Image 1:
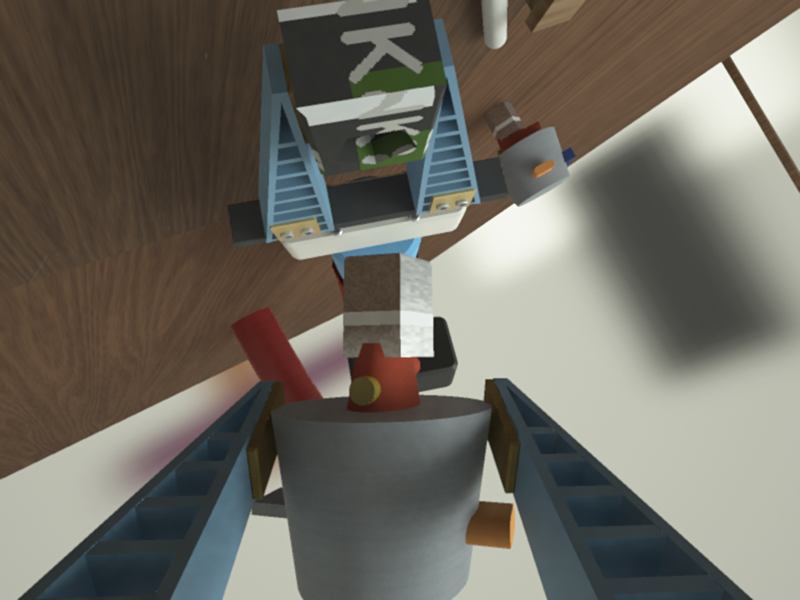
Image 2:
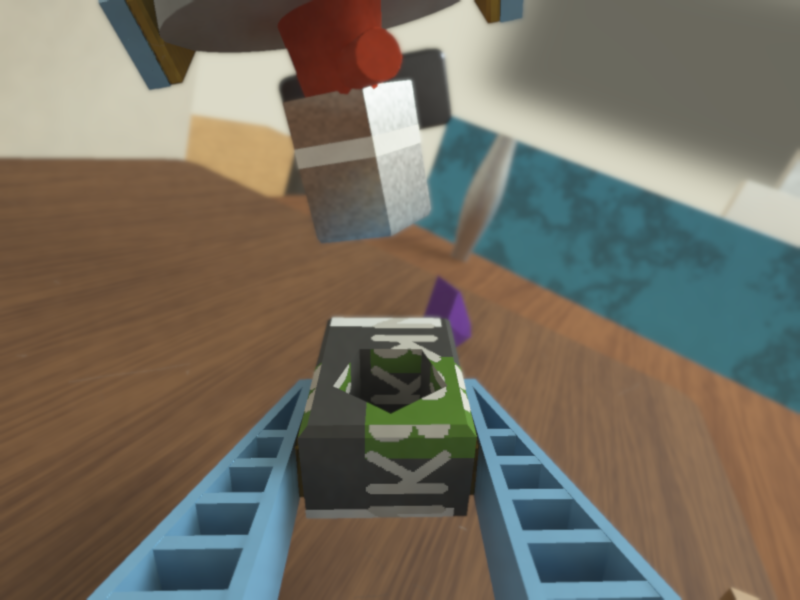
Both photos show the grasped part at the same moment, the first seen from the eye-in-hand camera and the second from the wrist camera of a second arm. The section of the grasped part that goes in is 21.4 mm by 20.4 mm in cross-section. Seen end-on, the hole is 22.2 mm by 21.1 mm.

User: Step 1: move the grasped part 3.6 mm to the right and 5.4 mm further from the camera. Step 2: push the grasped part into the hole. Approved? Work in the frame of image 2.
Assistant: No. That move goes the wrong way. Tilt the grasped part's back end 11° to the right and 4° nearer to the camera, pivoting on its tip. Twist it 20° clockwise, as seen from its back end. Move the grasped part 3.6 mm to the right and 5.4 mm nearer to the camera. Then push it straight in.
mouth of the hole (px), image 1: (376, 148)
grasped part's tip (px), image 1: (385, 261)
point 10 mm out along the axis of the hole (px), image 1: (383, 186)
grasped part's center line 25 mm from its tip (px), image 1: (385, 367)
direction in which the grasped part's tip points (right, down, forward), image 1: [-0.01, -0.99, 0.13]
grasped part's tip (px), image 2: (371, 225)
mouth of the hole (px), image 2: (390, 374)
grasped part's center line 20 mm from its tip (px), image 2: (347, 109)
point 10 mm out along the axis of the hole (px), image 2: (391, 332)
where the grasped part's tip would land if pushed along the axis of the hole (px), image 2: (373, 359)
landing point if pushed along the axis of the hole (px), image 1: (361, 143)
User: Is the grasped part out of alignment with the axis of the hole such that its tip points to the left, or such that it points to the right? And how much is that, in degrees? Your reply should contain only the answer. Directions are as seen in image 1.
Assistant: 11° right
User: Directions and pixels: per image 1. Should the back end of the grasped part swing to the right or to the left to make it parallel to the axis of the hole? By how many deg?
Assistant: 11° right
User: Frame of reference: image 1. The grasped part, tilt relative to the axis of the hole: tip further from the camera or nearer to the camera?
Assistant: further
